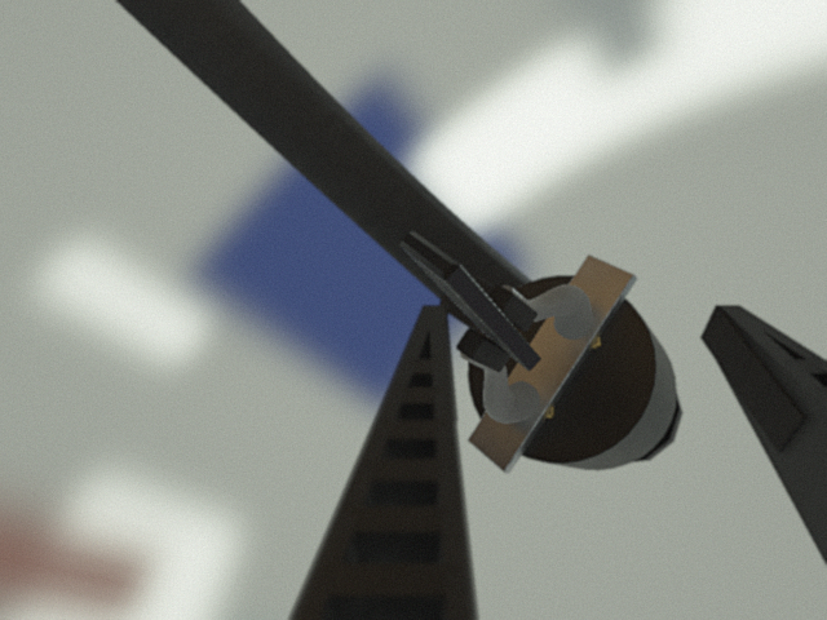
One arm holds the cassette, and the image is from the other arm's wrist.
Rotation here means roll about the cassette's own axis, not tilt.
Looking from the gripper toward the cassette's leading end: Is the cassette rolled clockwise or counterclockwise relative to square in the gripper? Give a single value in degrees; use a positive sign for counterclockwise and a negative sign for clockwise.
5
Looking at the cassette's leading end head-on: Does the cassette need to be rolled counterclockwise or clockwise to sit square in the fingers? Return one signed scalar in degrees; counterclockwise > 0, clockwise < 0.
5
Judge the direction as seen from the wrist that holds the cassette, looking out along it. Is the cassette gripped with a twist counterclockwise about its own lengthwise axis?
Yes
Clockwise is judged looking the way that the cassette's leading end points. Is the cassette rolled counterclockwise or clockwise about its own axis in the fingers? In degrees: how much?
5 degrees counterclockwise
